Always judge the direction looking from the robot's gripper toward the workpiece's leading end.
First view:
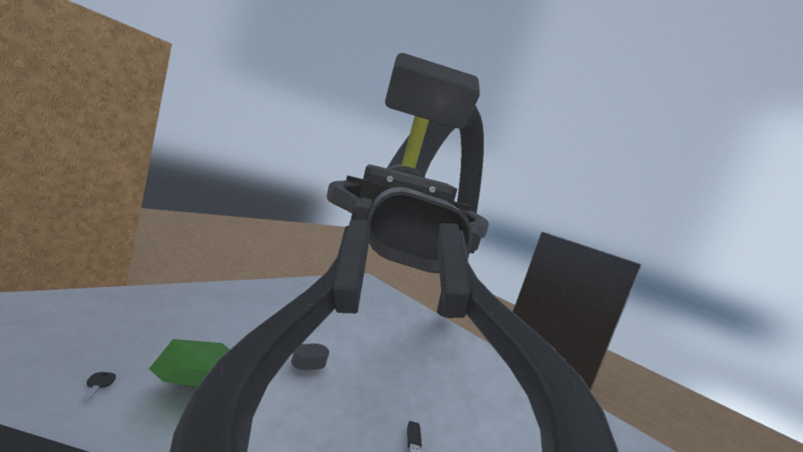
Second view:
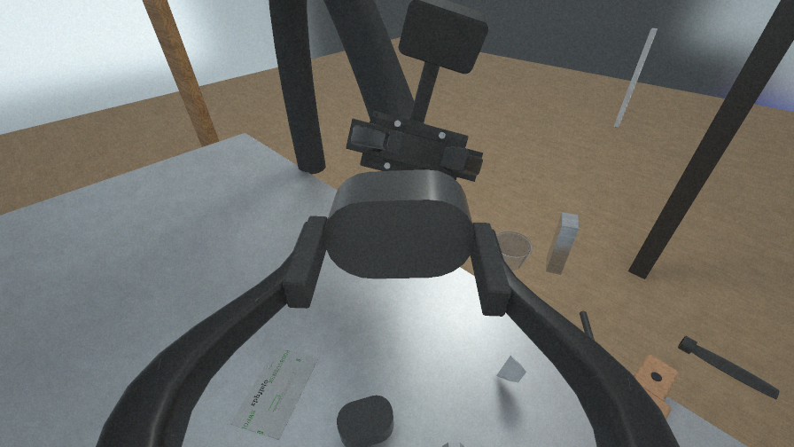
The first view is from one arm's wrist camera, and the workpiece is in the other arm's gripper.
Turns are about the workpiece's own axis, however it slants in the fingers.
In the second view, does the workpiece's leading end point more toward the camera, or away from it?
Away
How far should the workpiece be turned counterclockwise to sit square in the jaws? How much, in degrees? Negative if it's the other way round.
-5
